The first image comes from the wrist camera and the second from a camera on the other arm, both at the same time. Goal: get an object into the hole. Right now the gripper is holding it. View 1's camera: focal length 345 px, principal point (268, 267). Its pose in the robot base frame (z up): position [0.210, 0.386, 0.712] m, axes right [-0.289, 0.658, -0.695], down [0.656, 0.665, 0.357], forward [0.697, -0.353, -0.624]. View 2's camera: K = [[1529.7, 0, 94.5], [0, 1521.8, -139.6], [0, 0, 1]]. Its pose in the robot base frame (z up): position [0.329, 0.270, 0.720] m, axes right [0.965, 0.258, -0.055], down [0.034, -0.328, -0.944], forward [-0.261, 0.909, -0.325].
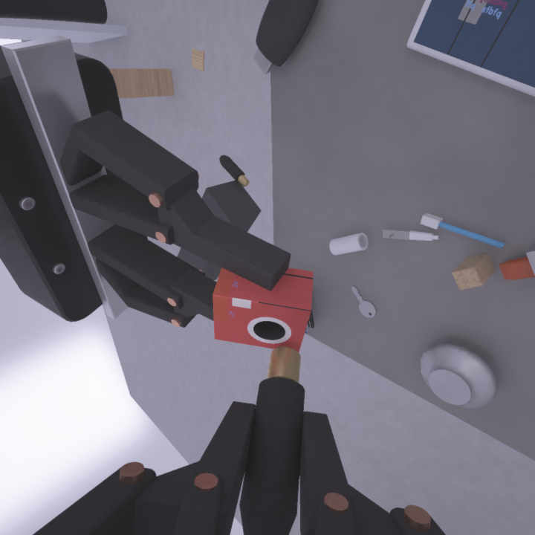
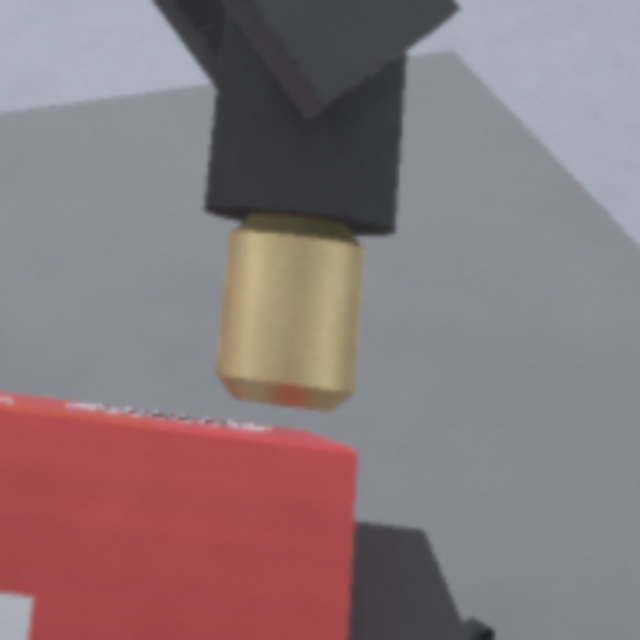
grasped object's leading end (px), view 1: (286, 351)
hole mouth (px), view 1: (269, 330)
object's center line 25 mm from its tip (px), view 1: (277, 422)
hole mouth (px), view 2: (168, 416)
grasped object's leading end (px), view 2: (282, 405)
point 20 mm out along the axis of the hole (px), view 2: (195, 142)
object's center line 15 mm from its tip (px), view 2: (299, 209)
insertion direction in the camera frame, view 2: [-0.12, 0.94, -0.31]
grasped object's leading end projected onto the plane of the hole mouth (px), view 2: (281, 428)
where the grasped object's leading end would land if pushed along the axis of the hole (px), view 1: (286, 347)

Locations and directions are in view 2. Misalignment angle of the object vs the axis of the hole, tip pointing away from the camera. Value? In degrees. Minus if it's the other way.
0

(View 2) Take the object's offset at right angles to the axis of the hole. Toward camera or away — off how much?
7.5 mm away from the camera.

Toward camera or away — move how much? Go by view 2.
7.5 mm toward the camera.

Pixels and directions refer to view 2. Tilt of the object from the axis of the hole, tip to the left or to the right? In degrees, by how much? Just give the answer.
left, 1°
